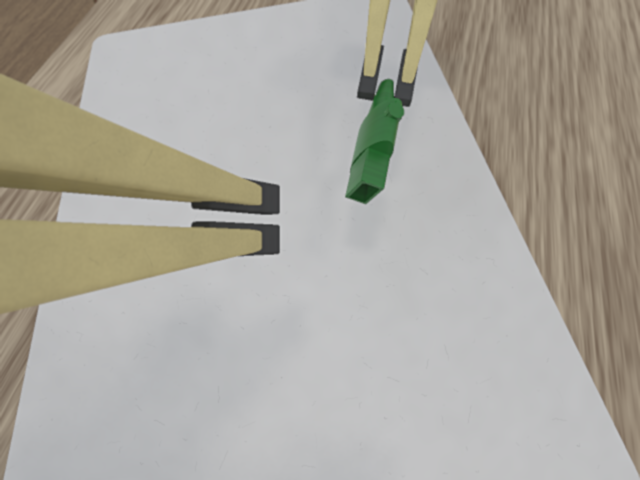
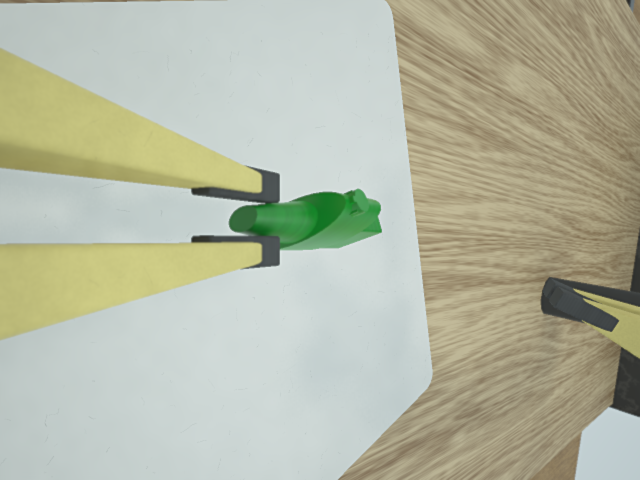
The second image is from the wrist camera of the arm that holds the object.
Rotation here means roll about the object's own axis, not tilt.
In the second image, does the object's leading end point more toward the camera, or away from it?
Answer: away

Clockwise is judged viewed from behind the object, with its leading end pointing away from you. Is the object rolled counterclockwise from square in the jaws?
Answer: yes
